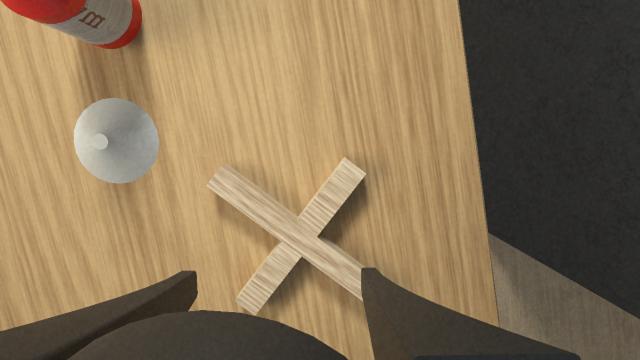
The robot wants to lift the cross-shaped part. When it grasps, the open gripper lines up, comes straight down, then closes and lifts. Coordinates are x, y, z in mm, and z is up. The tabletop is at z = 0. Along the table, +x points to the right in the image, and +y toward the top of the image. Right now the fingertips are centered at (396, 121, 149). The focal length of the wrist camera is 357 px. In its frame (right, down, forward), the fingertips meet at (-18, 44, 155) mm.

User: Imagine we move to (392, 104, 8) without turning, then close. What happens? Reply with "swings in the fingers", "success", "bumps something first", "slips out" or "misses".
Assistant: success

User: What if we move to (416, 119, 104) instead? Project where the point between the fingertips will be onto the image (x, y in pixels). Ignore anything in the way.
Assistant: (325, 252)

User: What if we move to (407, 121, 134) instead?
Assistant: (306, 269)

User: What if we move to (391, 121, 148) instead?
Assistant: (268, 280)

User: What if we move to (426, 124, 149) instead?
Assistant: (349, 273)

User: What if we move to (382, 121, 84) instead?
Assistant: (269, 239)

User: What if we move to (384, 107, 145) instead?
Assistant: (254, 307)

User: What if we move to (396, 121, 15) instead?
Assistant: (298, 214)

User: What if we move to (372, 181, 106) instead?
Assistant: (242, 141)
